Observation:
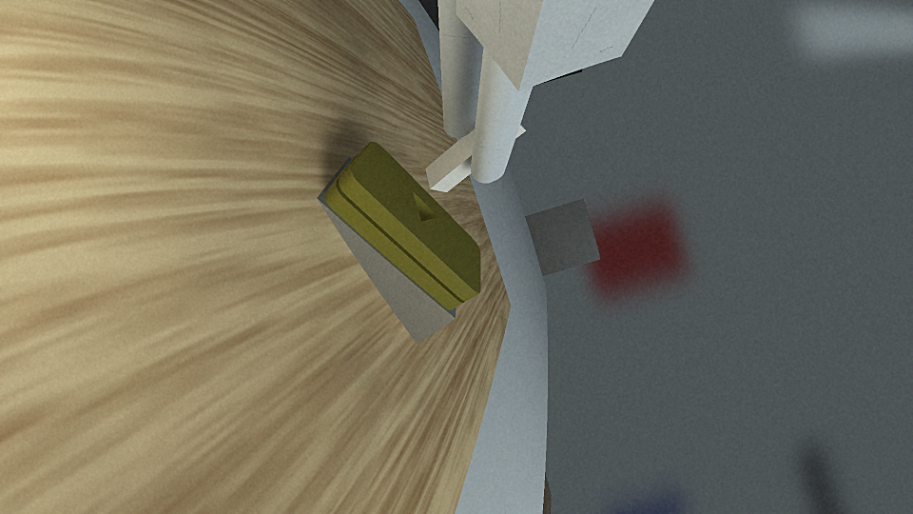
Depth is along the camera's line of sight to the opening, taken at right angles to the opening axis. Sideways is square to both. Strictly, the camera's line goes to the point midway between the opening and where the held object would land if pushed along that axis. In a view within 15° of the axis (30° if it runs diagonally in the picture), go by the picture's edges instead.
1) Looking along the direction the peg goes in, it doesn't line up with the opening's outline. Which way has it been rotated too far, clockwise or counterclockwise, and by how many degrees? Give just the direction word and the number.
clockwise 10.1
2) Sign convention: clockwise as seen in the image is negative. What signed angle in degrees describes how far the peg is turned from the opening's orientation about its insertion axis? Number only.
-10.1
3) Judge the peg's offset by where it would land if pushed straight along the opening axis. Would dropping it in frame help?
Yes
